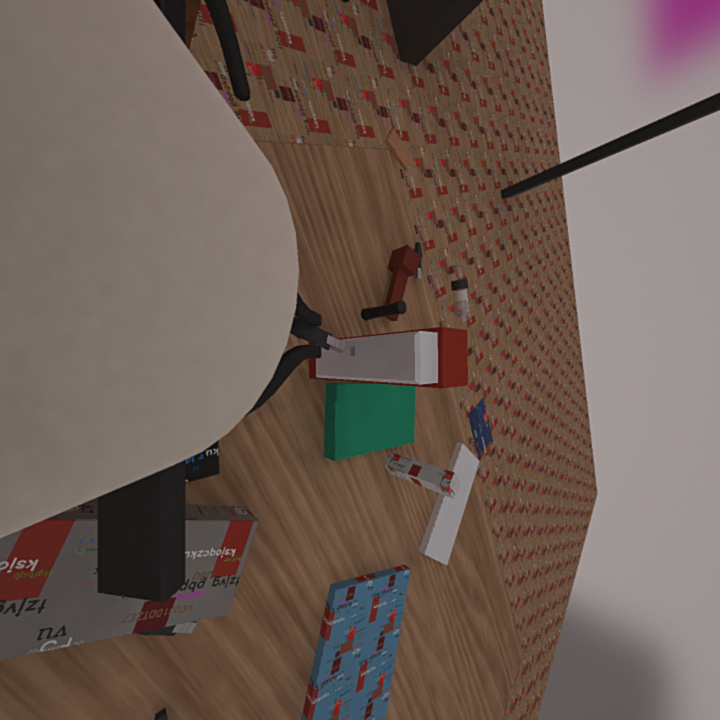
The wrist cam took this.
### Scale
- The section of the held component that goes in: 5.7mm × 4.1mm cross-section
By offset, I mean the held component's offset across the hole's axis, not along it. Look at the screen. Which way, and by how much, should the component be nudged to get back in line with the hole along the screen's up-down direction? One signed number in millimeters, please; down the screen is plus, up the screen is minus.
+1 mm
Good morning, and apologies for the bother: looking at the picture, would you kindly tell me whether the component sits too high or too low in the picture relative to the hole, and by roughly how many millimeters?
Too high, by 1 mm
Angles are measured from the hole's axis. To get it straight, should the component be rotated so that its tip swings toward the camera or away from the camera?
Away from the camera
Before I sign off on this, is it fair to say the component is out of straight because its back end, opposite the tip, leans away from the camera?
Yes
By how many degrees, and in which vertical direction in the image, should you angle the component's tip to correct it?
21° up
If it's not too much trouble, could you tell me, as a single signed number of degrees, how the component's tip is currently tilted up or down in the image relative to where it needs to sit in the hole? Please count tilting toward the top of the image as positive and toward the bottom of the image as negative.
-21°
